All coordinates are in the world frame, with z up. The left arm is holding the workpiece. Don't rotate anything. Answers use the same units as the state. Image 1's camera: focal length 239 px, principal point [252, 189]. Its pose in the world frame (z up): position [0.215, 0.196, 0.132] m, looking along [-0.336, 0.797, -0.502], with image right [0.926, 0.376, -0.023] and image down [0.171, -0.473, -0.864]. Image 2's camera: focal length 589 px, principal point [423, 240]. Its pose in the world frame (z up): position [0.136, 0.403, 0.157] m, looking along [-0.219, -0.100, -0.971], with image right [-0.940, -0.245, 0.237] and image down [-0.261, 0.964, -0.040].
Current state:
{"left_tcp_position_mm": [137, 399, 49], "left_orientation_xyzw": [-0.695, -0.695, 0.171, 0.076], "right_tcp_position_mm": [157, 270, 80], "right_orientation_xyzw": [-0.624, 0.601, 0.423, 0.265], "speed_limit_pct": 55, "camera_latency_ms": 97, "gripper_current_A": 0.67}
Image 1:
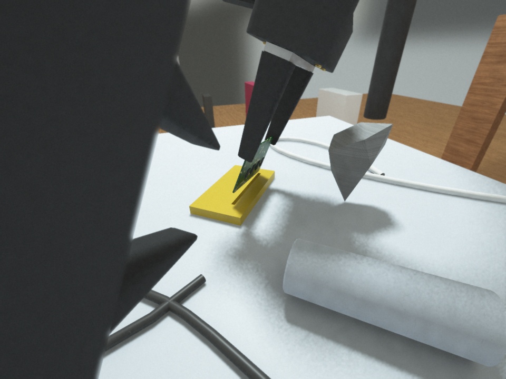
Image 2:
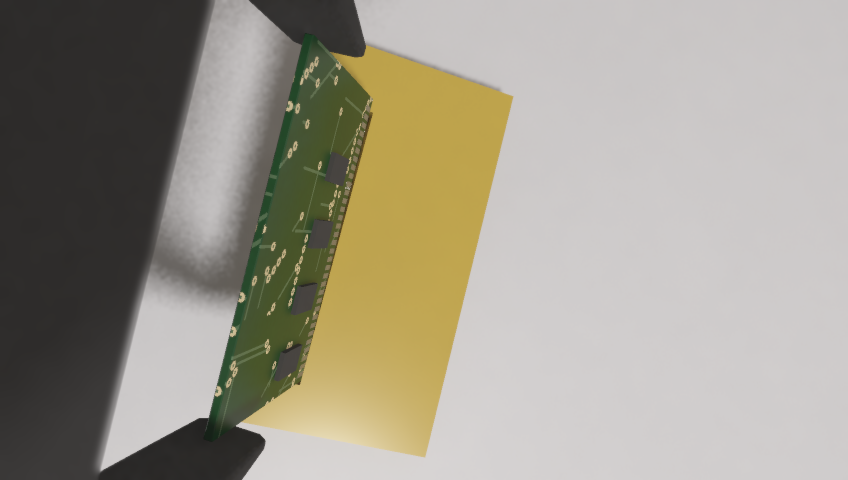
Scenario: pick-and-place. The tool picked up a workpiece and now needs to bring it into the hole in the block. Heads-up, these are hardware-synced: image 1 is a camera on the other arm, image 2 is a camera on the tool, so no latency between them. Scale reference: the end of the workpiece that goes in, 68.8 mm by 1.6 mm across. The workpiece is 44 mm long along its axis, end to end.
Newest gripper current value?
0.67 A
